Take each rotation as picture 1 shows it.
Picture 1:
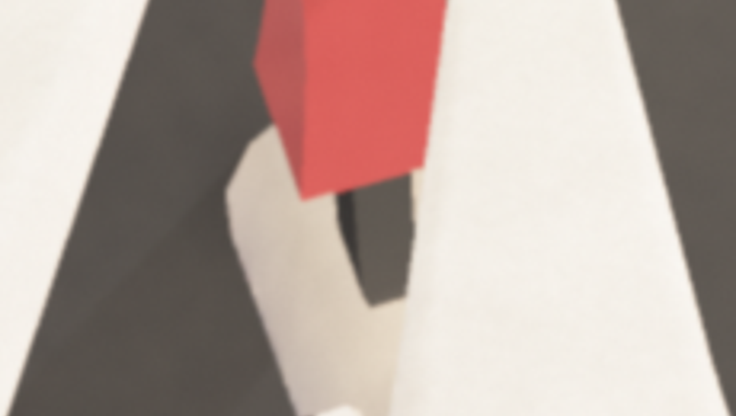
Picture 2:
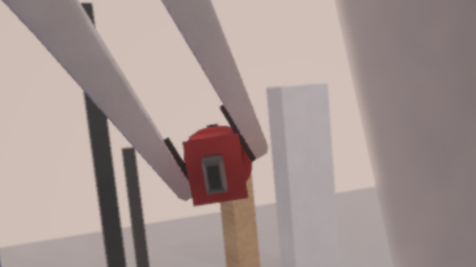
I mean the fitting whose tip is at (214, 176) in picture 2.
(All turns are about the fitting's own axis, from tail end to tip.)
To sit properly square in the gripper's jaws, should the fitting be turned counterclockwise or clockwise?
clockwise

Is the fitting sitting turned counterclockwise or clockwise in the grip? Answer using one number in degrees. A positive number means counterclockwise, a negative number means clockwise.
22
